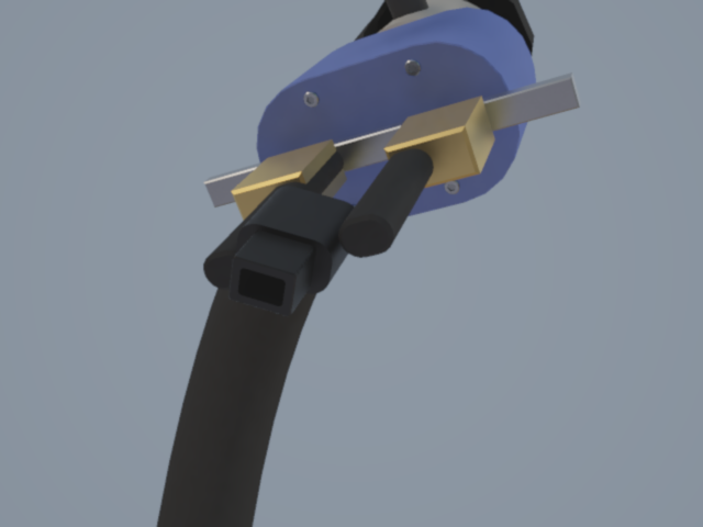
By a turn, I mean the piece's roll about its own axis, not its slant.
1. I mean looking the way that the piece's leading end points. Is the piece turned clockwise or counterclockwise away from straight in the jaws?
Counterclockwise
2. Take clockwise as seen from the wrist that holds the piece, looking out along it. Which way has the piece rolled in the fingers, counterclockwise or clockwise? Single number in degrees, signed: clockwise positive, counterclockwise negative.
-30.5
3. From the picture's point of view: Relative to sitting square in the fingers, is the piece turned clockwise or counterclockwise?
Clockwise
